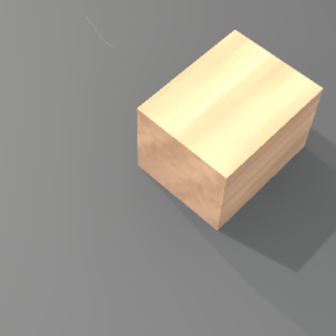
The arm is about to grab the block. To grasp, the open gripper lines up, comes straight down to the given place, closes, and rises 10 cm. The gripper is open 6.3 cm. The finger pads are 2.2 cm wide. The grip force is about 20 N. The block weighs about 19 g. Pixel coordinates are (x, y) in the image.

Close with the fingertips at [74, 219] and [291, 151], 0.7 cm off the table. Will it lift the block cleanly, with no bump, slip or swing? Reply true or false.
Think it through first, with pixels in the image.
Way in: a finger hits the block at [287, 77].
Answer: false
